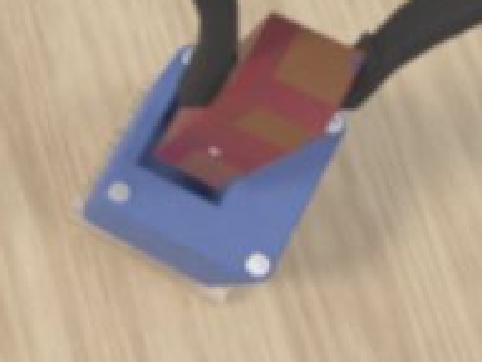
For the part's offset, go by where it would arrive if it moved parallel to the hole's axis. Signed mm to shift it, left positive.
-2.7 mm
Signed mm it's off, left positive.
2.7 mm
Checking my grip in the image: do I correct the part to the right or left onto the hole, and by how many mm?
Right, 2.7 mm
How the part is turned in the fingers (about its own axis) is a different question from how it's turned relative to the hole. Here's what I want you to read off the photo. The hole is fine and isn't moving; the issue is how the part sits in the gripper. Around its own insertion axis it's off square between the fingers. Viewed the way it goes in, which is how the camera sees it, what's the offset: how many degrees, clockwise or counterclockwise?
28 degrees clockwise
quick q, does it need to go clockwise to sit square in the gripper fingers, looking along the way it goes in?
no
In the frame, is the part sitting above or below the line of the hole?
Below
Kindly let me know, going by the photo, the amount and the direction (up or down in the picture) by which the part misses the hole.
Down, 1.6 mm
